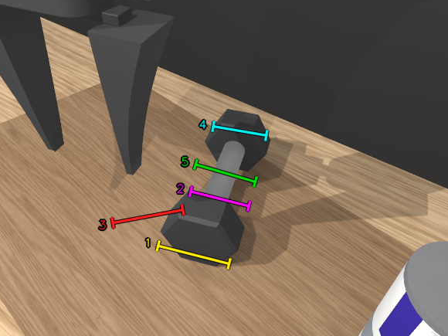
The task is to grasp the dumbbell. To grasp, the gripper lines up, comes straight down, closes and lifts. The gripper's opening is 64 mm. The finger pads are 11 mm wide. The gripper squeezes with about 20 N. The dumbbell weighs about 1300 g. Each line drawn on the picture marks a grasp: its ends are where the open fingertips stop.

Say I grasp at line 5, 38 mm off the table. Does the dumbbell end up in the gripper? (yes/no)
no
